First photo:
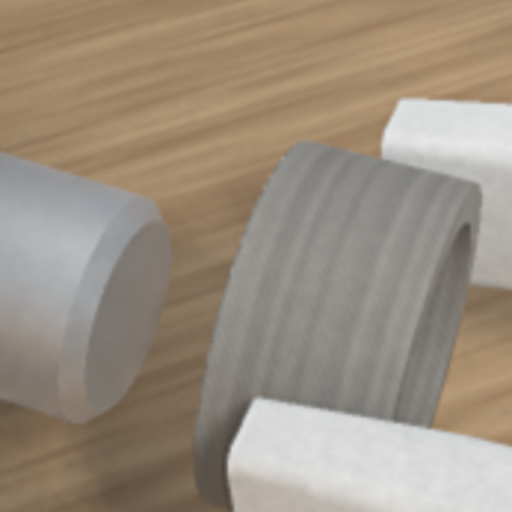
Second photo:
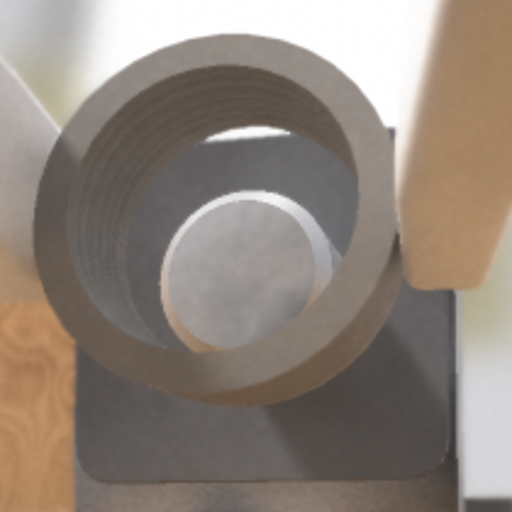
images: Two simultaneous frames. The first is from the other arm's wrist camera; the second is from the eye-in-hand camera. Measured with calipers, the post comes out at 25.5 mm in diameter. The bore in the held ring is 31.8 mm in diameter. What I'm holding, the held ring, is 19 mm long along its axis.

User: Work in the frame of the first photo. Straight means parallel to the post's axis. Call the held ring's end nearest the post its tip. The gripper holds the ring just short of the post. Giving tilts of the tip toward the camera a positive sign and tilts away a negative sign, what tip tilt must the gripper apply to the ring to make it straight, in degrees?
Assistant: -2°

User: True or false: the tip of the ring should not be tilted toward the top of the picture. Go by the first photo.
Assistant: False

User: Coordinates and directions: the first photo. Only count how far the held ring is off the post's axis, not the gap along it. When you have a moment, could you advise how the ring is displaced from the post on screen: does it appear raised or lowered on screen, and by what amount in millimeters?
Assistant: Raised, 3.5 mm

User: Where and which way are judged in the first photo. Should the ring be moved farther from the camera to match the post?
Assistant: No

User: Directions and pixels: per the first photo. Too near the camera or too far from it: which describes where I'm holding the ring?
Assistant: Too far from it.
